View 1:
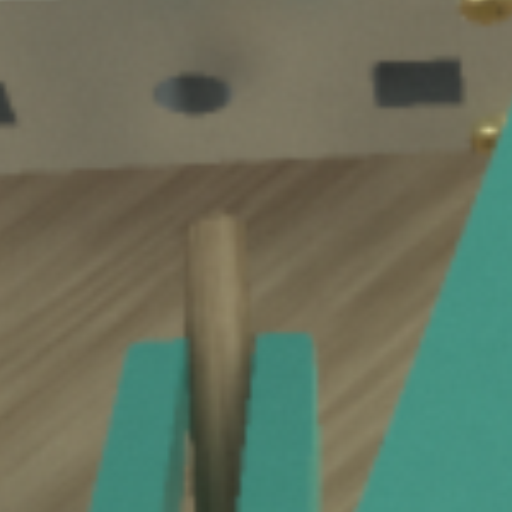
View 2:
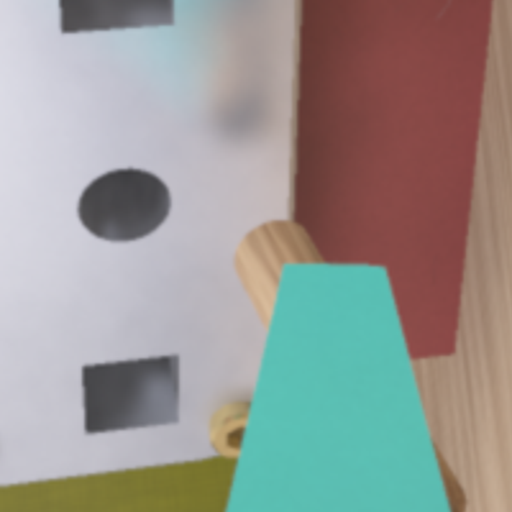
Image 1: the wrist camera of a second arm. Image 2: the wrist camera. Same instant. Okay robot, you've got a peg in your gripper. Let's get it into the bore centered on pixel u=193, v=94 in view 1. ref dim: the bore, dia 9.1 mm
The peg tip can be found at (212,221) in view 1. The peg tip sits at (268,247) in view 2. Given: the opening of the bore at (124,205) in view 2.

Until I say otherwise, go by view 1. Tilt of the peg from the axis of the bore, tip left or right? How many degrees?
7 deg left

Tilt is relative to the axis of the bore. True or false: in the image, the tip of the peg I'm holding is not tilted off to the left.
False

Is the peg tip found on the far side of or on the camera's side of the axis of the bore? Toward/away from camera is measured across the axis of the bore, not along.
Far side

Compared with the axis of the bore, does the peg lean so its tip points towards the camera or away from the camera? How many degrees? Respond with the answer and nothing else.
8 deg towards

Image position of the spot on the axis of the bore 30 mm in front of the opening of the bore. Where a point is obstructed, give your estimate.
(175,343)

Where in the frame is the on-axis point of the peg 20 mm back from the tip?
(222,395)

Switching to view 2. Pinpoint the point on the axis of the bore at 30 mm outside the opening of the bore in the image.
(158,449)

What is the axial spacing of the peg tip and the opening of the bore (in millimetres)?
9.5

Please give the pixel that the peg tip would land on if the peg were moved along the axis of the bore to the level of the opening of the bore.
(251,182)

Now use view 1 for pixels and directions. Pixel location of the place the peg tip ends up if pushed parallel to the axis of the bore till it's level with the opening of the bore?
(217,147)

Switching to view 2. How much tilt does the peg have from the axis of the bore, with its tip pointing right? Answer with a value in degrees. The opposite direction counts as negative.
-10

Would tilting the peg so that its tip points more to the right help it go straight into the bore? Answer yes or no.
yes
